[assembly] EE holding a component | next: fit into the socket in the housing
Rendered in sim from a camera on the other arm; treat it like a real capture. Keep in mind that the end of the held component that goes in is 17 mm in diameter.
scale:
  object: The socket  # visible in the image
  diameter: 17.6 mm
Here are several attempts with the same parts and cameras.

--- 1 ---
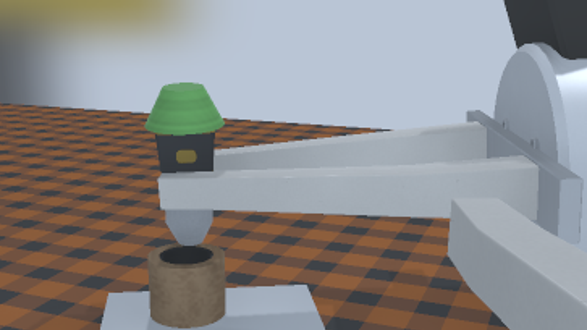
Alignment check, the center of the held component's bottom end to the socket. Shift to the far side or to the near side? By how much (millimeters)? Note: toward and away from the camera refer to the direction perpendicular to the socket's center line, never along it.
13.7 mm to the near side
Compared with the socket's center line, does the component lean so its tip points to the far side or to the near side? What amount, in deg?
4° to the far side
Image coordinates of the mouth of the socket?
(186, 255)
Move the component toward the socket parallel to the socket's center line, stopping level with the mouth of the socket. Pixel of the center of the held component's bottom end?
(190, 242)

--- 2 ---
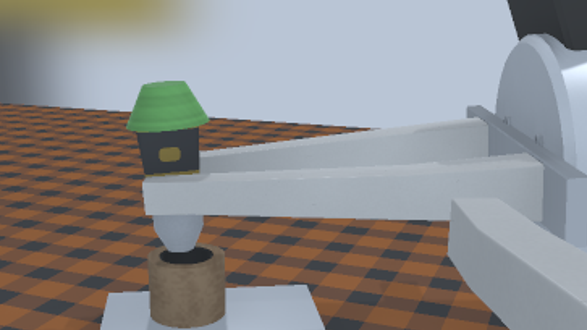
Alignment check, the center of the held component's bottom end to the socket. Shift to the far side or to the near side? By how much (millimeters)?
0.6 mm to the far side
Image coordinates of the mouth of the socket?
(186, 255)
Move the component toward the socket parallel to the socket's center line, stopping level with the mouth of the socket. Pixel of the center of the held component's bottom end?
(181, 255)

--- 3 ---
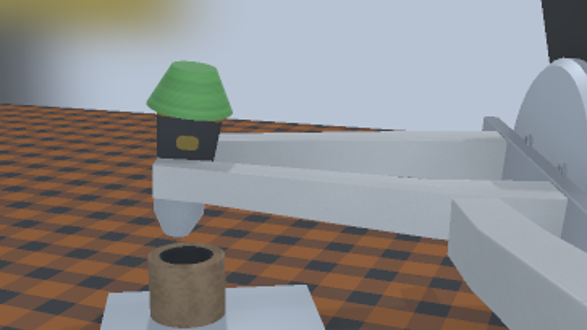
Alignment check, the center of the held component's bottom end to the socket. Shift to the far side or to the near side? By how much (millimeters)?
3.7 mm to the far side
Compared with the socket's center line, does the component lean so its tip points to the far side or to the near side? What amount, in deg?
7° to the far side
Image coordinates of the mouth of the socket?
(186, 255)
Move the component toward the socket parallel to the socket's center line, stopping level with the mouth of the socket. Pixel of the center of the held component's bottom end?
(177, 259)

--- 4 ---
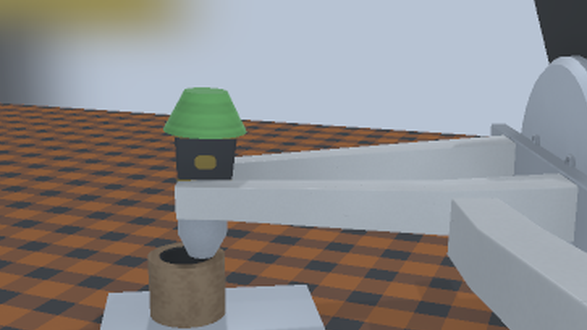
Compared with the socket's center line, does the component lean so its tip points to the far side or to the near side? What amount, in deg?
1° to the far side
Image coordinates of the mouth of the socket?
(186, 255)
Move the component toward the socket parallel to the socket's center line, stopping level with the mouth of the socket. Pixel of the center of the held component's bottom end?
(201, 254)

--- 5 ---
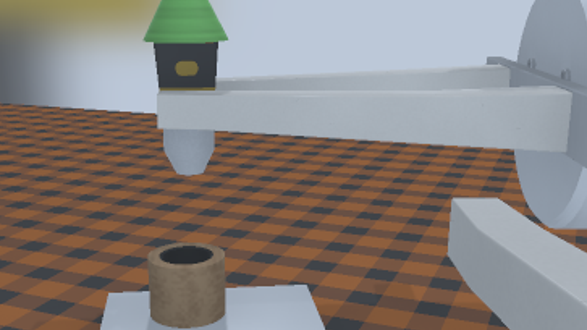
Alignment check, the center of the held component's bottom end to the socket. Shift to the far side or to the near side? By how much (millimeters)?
0.2 mm to the far side
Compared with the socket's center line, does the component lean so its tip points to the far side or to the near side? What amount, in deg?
0°
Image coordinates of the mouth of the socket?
(186, 255)
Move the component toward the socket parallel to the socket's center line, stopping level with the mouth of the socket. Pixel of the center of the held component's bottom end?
(192, 255)

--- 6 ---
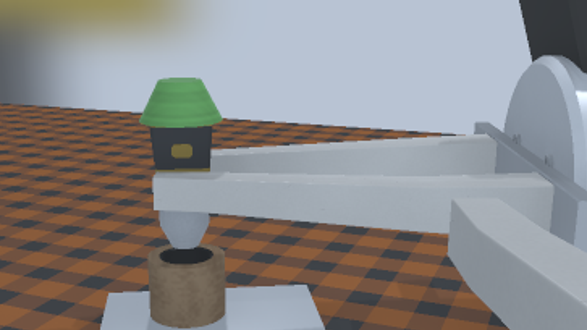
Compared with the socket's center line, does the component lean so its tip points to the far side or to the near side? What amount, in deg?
0°
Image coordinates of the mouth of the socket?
(186, 255)
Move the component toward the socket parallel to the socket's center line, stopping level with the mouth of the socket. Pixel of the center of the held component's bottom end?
(185, 255)

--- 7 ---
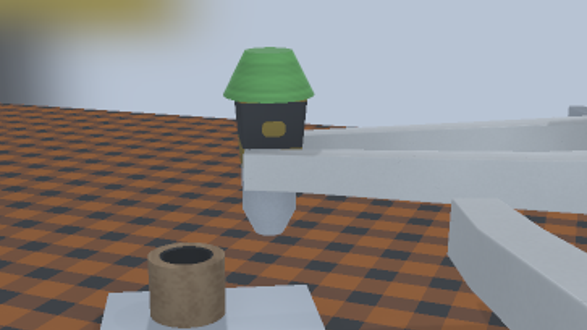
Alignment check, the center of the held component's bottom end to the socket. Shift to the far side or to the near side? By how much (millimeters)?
20.0 mm to the far side
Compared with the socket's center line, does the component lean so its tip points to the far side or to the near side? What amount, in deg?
3° to the far side
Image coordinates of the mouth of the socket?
(186, 255)
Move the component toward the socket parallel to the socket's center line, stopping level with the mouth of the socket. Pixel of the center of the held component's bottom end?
(269, 274)

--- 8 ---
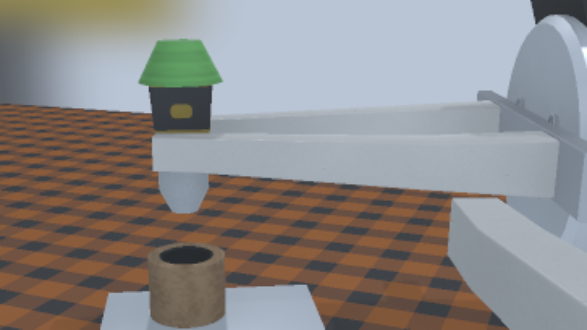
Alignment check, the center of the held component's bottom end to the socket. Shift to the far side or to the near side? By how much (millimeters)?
0.0 mm
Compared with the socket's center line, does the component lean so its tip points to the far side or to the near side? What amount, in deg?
0°
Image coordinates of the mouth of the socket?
(186, 255)
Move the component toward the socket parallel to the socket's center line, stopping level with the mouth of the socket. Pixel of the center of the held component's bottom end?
(186, 255)
